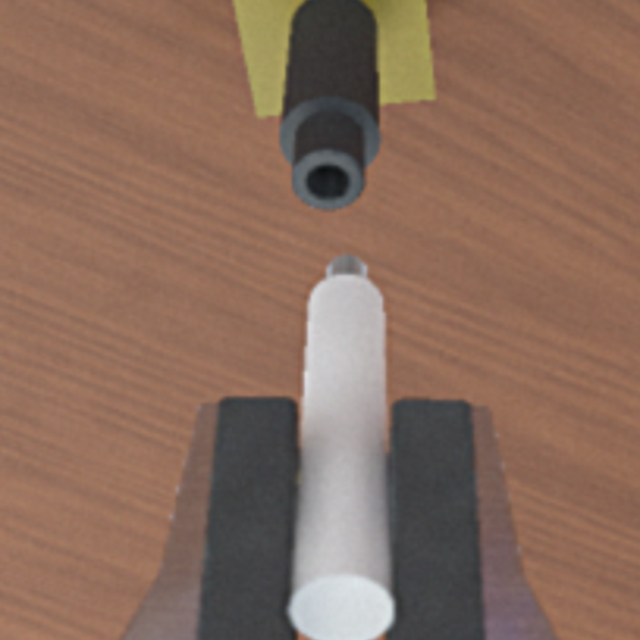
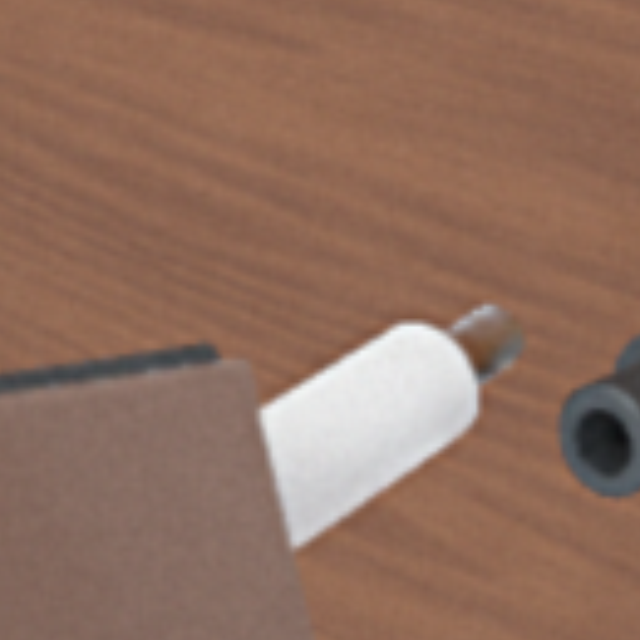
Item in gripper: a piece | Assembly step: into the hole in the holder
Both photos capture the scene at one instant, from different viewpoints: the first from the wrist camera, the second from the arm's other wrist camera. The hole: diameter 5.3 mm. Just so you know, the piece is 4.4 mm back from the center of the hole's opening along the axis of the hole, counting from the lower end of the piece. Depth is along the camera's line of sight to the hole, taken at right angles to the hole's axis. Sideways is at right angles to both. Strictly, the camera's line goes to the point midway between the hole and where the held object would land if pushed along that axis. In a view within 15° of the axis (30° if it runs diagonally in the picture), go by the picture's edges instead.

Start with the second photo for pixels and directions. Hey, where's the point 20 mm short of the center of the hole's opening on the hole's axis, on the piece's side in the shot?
(423, 523)
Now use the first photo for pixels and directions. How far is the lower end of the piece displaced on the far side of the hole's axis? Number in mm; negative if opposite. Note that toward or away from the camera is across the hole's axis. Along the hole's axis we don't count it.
10.4
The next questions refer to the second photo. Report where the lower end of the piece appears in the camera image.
(499, 333)
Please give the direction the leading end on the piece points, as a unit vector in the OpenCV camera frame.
[0.65, -0.24, 0.72]
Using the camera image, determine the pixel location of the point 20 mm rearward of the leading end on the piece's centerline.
(325, 448)
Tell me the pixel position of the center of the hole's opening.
(601, 442)
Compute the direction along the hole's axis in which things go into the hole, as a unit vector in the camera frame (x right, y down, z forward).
[0.71, -0.08, 0.70]
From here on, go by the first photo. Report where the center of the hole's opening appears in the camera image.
(328, 182)
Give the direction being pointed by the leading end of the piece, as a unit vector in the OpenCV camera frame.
[0.02, -0.57, 0.82]
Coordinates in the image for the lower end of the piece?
(346, 270)
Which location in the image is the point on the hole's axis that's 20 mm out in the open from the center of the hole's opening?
(324, 286)
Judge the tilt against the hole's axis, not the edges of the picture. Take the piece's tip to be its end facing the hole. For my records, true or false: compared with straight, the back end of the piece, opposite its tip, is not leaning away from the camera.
True
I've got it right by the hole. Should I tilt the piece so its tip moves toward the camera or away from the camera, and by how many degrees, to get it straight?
Tip toward the camera, 10°
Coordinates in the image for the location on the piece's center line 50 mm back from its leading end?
(342, 539)
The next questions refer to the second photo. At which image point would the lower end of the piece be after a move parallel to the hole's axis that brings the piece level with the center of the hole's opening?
(536, 320)
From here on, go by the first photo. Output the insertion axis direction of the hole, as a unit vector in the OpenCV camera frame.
[0.02, -0.70, 0.71]
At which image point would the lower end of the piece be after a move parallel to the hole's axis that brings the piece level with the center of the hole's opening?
(347, 248)
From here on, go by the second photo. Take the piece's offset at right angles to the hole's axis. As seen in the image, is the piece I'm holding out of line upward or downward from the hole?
upward
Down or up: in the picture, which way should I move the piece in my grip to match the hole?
down
